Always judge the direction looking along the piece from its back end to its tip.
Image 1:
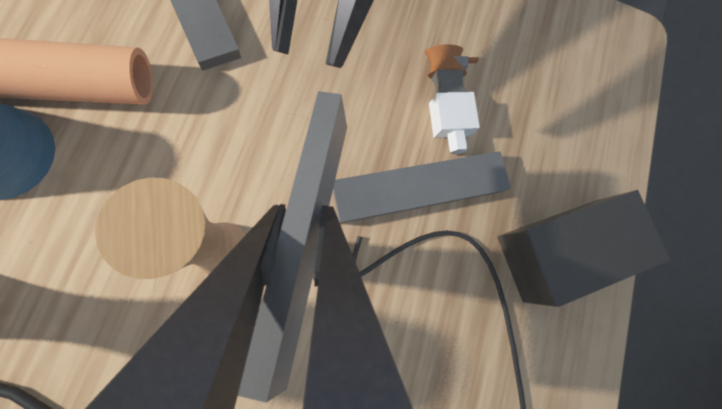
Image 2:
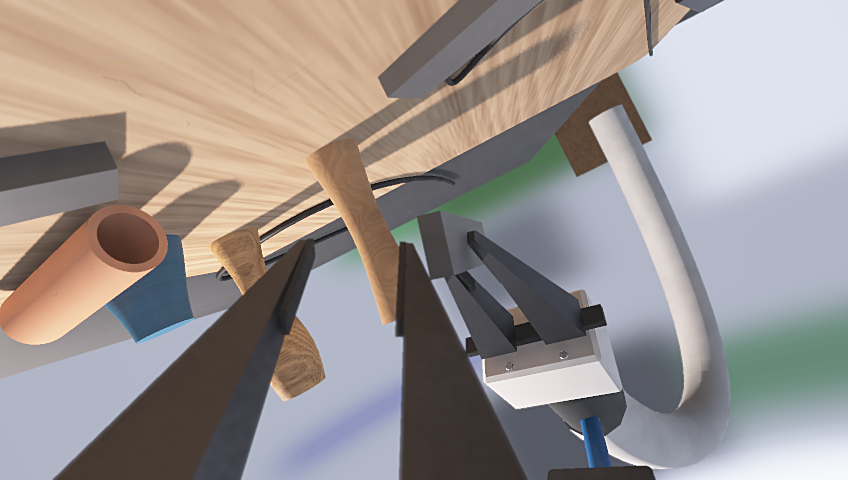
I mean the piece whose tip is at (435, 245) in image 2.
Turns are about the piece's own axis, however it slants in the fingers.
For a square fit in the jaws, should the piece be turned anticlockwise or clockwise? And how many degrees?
Clockwise, 6.2°

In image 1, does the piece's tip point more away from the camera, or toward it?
Away
